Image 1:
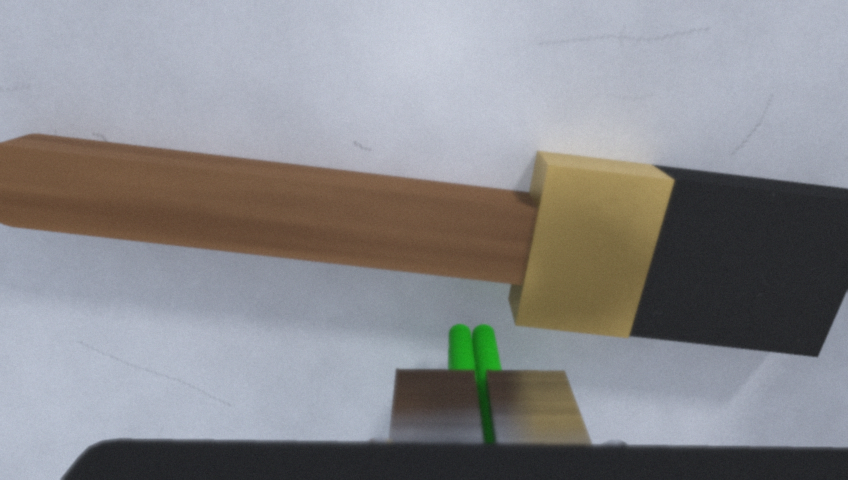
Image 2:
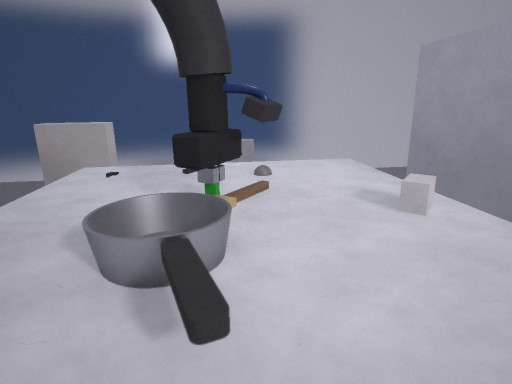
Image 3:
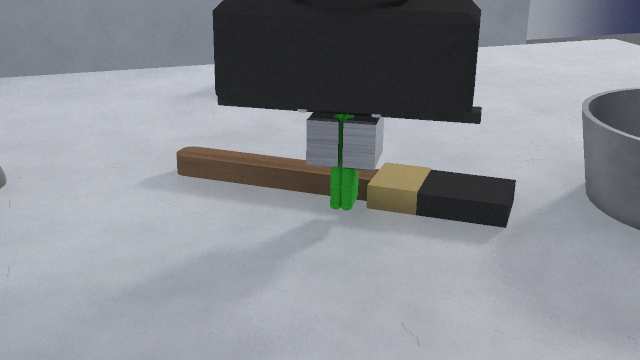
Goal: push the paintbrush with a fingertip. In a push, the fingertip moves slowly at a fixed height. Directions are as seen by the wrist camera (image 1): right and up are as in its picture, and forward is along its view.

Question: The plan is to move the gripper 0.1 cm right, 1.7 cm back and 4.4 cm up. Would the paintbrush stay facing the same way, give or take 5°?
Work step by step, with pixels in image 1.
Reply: The push goes from (470, 364) to (482, 173).
In image 1, it goes mostly up.
The center of mass is at (493, 234).
The push's line passes left of the center of mass.
Pushing up, left of the center of mass, turns it clockwise.
Answer: No

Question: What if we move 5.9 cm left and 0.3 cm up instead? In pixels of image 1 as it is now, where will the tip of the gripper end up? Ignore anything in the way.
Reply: (226, 352)

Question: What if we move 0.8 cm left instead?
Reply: (439, 363)
